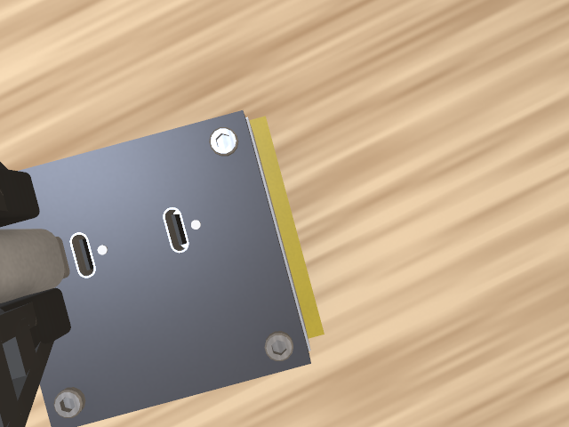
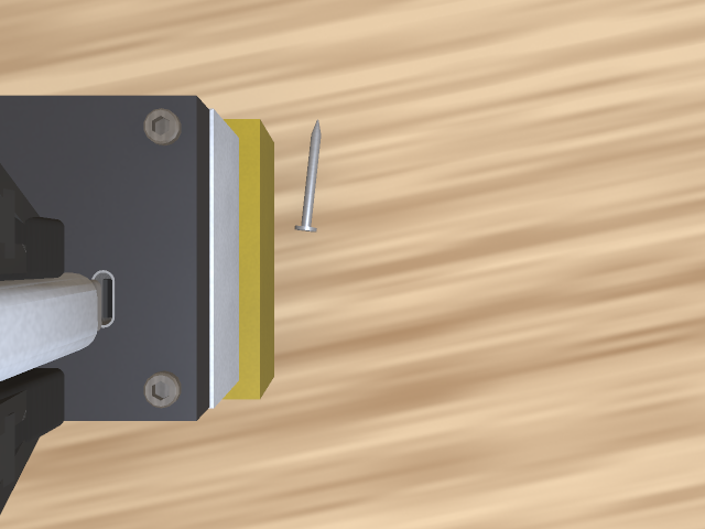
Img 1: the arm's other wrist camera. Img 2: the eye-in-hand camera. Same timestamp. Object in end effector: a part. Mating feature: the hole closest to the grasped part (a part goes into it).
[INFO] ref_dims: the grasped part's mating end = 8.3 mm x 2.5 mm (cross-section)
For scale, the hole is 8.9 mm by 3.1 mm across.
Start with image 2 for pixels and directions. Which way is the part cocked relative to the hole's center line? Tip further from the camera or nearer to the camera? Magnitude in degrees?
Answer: 1° nearer

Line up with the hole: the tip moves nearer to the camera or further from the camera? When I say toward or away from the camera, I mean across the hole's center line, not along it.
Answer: Further

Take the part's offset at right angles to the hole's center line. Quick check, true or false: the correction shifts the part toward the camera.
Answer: False

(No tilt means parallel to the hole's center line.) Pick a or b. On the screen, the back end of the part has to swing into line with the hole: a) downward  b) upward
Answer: b

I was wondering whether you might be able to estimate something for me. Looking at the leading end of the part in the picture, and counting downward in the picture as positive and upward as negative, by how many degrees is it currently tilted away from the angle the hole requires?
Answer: -2°
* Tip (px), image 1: [60, 257]
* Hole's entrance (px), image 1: [82, 255]
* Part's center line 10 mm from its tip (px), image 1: [31, 261]
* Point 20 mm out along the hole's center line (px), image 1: [29, 267]
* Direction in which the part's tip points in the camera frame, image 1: [0.00, 0.03, 1.00]
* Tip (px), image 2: [94, 305]
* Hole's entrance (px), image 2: [103, 298]
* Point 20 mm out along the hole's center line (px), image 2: [36, 309]
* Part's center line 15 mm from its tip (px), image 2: [40, 318]
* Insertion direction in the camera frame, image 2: [0.00, 0.00, 1.00]
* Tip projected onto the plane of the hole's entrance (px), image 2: [111, 302]
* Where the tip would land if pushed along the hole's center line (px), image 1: [75, 254]
